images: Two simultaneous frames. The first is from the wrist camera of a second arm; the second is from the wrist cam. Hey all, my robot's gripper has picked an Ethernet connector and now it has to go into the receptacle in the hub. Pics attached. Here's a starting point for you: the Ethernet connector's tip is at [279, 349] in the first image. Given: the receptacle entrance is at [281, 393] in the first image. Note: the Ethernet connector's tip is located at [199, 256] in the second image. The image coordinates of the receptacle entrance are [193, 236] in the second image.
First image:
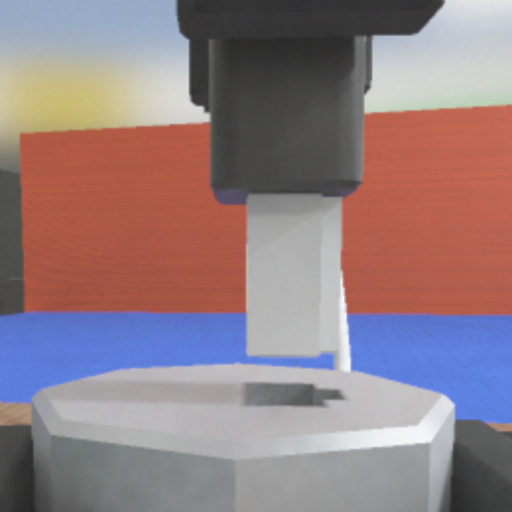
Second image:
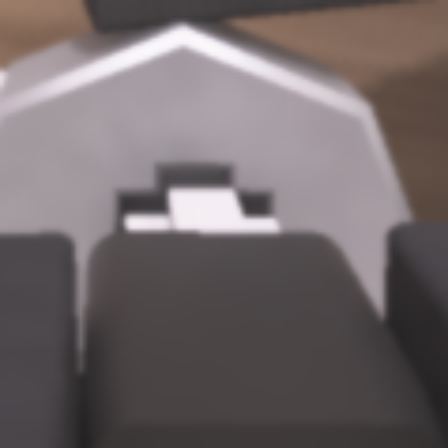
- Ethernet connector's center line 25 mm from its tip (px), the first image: [282, 92]
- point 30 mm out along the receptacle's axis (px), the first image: [285, 86]
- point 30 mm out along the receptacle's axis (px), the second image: [226, 380]
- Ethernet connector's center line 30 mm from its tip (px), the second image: [236, 415]
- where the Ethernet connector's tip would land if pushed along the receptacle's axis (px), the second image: [195, 240]
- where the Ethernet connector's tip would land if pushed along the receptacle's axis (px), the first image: [279, 394]
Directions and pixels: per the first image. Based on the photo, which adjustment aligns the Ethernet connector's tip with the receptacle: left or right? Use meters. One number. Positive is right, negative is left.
0.0003
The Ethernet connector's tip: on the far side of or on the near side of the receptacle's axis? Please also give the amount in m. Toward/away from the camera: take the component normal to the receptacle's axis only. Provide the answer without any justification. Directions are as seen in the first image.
near side, 0.0002 m
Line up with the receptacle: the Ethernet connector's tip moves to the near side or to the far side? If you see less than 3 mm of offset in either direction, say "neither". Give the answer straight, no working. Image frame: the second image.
neither
